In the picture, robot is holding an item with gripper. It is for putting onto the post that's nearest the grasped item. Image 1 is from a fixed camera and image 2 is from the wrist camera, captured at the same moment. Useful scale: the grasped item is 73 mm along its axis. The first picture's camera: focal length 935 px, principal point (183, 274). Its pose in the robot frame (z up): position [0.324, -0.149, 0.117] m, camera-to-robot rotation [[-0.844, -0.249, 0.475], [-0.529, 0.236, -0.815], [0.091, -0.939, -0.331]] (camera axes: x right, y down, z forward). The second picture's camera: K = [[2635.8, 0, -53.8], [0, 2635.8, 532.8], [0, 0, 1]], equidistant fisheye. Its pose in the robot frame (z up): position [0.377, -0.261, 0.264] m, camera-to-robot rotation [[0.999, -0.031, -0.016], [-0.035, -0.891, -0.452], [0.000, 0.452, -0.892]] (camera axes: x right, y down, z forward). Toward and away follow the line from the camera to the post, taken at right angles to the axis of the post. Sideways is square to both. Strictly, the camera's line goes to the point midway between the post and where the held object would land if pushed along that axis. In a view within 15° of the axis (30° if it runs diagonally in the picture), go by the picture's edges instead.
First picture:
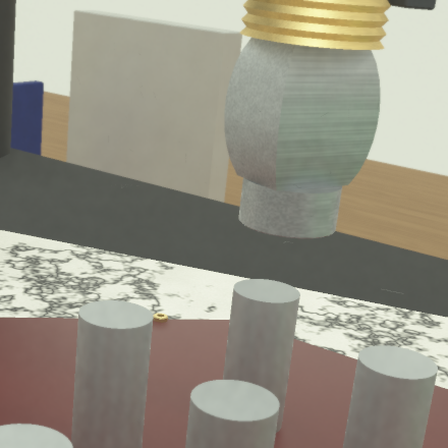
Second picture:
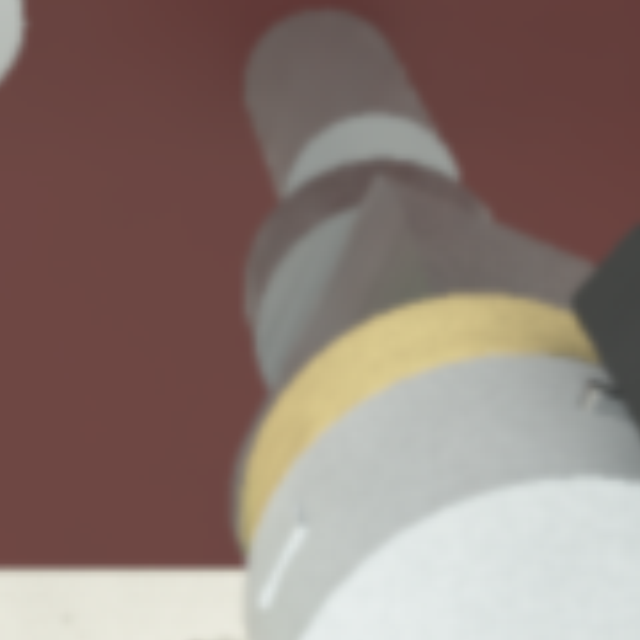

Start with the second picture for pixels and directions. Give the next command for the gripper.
Move the item 2.6 mm right and 0.6 mm closer to the camera. Then slide it straight on.
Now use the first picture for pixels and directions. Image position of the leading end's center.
(286, 224)
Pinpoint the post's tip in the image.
(266, 290)
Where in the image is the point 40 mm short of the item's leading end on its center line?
(310, 49)
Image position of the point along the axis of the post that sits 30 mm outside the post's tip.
(282, 168)
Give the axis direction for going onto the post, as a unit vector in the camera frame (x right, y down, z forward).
[-0.09, 0.94, 0.33]
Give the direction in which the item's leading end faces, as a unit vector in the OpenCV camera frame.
[-0.09, 0.94, 0.33]
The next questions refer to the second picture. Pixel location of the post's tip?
(373, 199)
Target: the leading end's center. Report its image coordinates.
(376, 283)
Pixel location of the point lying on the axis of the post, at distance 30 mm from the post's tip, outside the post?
(428, 325)
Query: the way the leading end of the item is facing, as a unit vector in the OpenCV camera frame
[0.00, -0.45, 0.89]
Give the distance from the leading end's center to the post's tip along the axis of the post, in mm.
16.8 mm
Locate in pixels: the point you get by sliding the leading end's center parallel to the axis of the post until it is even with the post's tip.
(348, 215)
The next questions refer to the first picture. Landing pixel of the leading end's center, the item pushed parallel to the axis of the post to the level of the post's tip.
(277, 291)
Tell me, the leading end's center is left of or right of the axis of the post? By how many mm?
Right, 2.6 mm
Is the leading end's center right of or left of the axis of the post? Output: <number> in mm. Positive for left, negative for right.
-2.6
